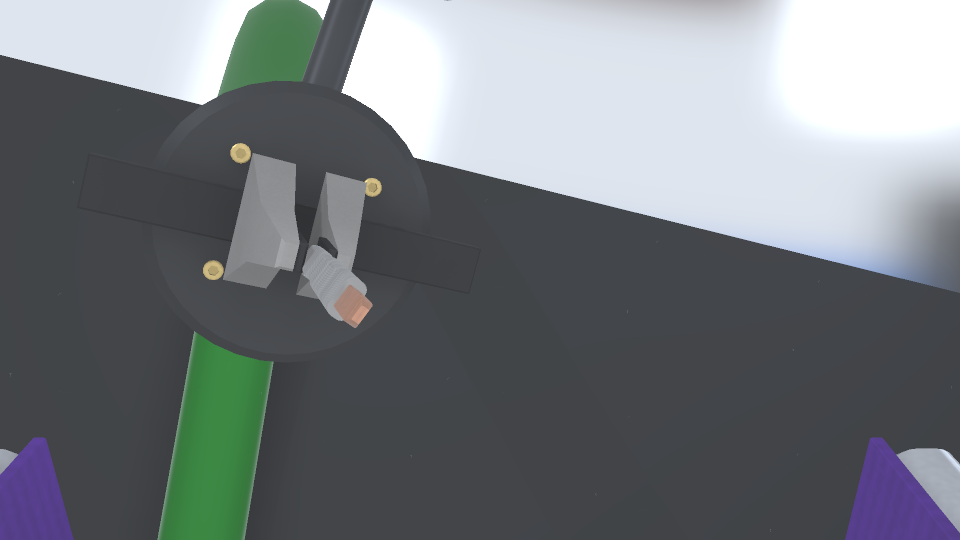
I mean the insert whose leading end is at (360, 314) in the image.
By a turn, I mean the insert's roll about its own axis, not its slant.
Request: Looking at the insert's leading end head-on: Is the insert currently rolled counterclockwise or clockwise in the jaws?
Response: Clockwise

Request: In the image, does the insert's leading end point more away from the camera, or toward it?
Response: Toward
